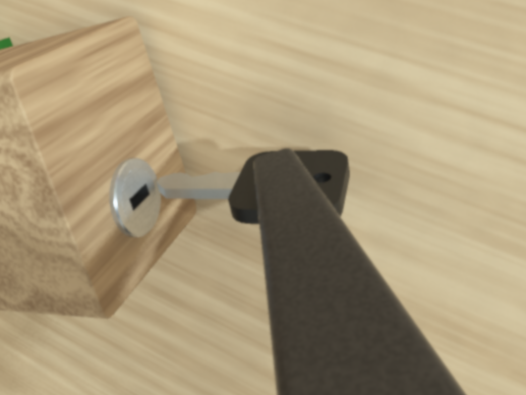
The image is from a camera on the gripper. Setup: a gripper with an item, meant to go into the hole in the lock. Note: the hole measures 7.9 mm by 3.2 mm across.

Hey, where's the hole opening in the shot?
(139, 196)

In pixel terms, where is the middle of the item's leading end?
(159, 184)

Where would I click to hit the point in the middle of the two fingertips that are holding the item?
(282, 184)

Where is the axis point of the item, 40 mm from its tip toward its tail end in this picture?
(328, 185)

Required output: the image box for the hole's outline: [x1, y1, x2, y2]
[128, 182, 150, 211]

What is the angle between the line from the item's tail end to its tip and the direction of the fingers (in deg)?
68°

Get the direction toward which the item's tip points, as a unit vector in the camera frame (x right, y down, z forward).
[-0.91, 0.05, 0.41]

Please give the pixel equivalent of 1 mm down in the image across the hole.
4.4

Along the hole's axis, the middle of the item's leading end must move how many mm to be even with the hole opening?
1.4 mm

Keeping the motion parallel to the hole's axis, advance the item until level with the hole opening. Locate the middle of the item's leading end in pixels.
(154, 184)

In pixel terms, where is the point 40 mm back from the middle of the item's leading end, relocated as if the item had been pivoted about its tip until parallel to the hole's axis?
(321, 173)

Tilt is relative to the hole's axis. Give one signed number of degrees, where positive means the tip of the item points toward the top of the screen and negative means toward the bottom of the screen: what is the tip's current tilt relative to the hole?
4

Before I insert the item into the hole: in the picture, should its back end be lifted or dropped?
Lifted

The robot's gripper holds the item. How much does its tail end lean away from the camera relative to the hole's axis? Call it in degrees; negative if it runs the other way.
7

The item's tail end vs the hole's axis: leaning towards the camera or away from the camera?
away

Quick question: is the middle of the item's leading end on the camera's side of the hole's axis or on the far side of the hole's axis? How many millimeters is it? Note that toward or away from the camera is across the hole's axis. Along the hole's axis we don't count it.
far side, 6.5 mm

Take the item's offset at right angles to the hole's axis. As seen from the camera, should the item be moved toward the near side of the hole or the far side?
near
